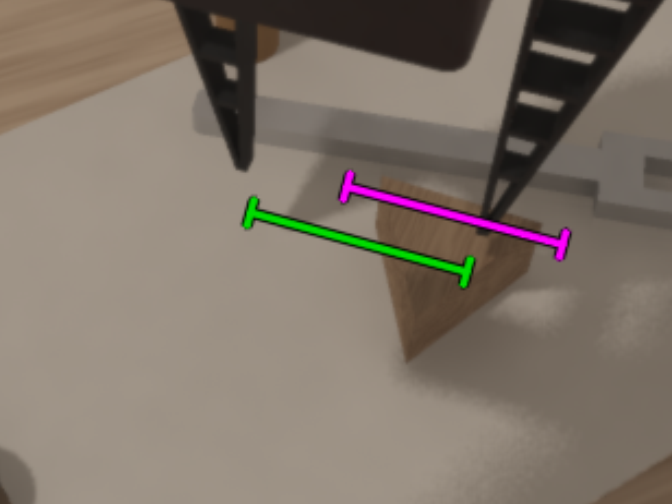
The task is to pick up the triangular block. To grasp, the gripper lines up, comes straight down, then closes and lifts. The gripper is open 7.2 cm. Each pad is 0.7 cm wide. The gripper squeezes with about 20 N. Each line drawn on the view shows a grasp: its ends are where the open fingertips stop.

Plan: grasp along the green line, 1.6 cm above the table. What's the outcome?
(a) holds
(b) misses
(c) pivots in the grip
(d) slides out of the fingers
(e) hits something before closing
e
